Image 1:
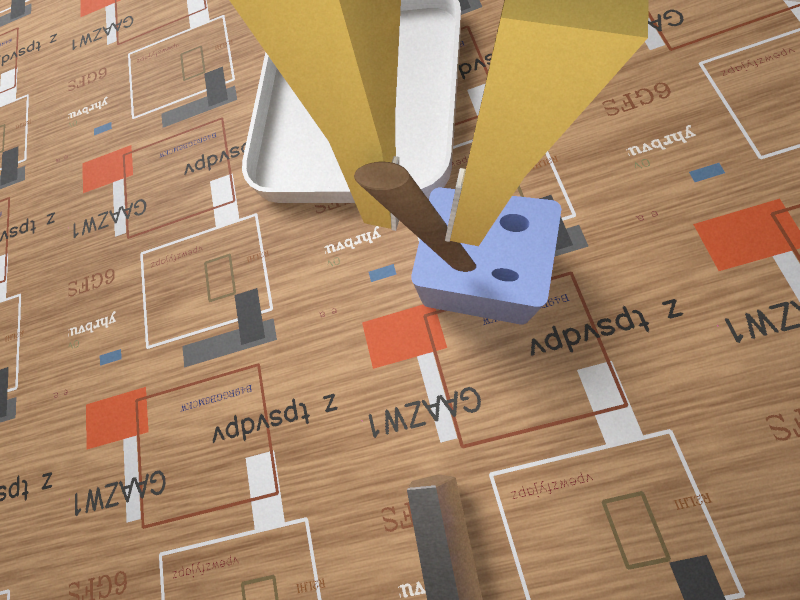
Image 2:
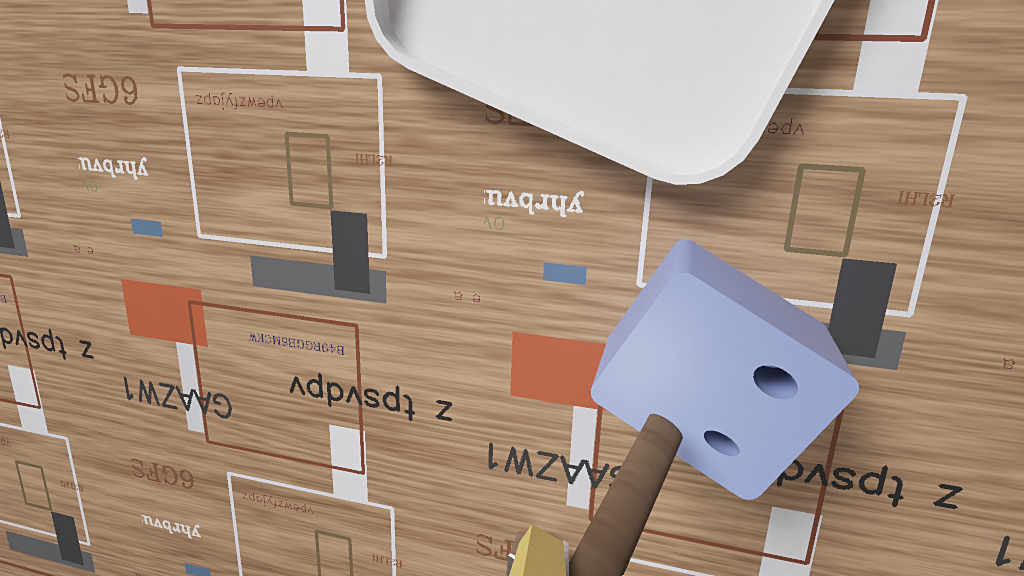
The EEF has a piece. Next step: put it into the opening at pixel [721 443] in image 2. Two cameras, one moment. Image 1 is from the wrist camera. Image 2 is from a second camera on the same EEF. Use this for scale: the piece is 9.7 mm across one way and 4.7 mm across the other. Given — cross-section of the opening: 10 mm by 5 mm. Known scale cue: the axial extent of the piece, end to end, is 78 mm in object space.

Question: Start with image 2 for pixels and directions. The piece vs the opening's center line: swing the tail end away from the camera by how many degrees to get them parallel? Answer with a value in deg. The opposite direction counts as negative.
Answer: -4

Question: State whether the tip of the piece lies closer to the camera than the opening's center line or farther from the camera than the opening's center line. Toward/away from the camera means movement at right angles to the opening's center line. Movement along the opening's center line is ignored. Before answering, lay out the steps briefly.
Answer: Image 2: tip at [665, 426], opening at [721, 443]
Image 1: tip at [463, 265], opening at [505, 274]
Let g be the gap along the axis, d the offset away from image 2's camera, and s the offset to the right in image 2
s ≈ -13.4 mm
In image 2 it looks -4.0 mm out along the axis: 0.5 g + 0.86 d + 0.07 s = -4.0
In image 1 it looks -1.3 mm out along the axis: 0.33 g - 0.68 d + 0.66 s = -1.3
Solving: g = 7.1 mm, d = -7.7 mm
=> closer

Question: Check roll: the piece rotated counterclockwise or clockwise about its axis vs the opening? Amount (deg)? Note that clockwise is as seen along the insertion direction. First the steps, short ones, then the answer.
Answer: Across its tip, its midline runs from [649, 414] to [681, 439]
Matched to the opening, that would run from [649, 414] to [681, 439]
So it's rolled about 0°
=> 0 degrees
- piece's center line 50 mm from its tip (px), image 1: [426, 225]
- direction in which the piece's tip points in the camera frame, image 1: [0.34, 0.09, 0.94]
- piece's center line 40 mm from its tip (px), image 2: [612, 535]
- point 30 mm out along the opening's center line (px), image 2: [727, 517]
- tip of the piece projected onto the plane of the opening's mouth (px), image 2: [666, 413]
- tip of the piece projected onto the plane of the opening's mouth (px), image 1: [463, 271]

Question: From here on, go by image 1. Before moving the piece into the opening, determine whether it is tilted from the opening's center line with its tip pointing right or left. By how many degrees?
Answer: right, 8 degrees

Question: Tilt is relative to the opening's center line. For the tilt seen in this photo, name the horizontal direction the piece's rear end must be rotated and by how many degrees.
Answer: Right, 8°
